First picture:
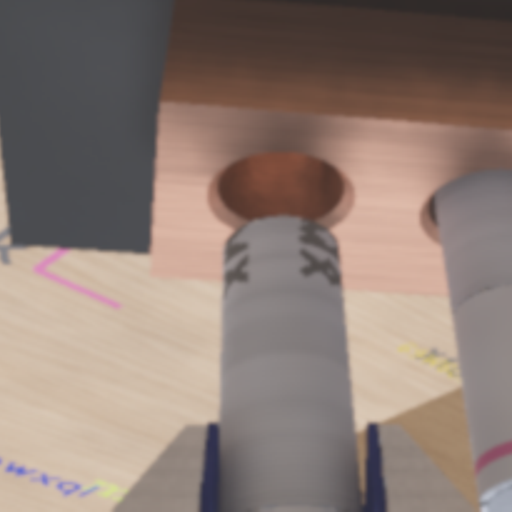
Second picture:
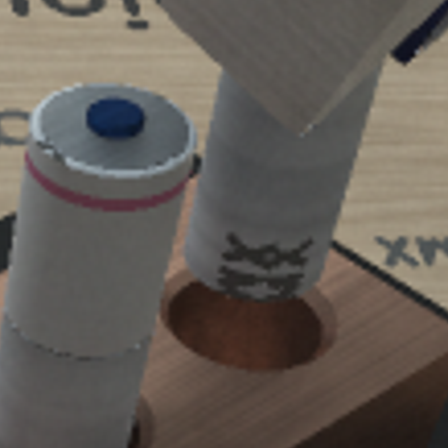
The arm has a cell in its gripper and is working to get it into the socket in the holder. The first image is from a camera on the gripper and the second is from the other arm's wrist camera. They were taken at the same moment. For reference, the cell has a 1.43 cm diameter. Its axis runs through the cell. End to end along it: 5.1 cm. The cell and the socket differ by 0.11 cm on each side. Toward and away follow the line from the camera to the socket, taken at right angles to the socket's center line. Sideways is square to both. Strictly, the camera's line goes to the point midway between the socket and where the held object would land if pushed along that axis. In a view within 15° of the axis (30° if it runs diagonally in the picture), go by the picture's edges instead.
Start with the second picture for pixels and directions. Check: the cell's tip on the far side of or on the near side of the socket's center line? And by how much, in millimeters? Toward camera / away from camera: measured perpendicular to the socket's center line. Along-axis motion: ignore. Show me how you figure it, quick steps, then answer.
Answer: The second picture: tip at [252, 260], socket at [247, 312]
The first picture: tip at [281, 248], socket at [281, 198]
Let g be the gap along the axis, d the offset away from the second picture's camera, and s the offset to the right in the second picture
s ≈ -0.9 mm
In the second picture it looks 5.3 mm out along the axis: 0.8 g + 0.6 d = 5.3
In the first picture it looks 0.0 mm across the axis (right is positive): -0.9 d - 0.44 s = 0.0
Solving: g = 6.3 mm, d = 0.4 mm
=> far side, 0.4 mm
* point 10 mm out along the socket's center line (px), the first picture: [280, 271]
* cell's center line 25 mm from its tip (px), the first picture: [288, 472]
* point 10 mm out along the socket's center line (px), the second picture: [268, 235]
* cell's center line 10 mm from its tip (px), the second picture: [272, 179]
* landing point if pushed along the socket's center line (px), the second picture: [239, 308]
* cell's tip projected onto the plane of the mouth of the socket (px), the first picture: [281, 203]
